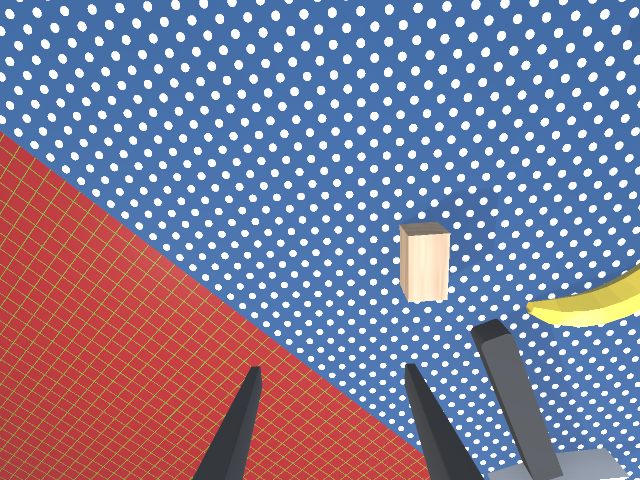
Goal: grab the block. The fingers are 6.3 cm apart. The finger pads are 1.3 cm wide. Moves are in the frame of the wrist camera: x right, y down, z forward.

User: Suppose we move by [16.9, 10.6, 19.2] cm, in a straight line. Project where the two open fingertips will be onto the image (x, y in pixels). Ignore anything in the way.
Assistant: [463, 406] and [528, 405]

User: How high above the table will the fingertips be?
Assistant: 0.6 cm

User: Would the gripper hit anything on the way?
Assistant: Yes

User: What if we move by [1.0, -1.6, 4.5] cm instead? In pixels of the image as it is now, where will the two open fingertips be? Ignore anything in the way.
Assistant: [292, 317] and [402, 315]

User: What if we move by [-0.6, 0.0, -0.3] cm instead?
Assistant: [246, 378] and [392, 375]

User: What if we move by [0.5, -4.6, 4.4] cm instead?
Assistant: [282, 264] and [393, 261]

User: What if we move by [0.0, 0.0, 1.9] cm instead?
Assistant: [267, 360] and [394, 357]

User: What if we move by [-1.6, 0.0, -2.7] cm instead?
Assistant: [204, 404] and [378, 401]

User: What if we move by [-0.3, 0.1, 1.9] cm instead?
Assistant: [262, 361] and [389, 359]

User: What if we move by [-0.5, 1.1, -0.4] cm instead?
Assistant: [247, 405] and [394, 403]

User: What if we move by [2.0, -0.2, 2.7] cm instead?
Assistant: [308, 352] and [430, 349]
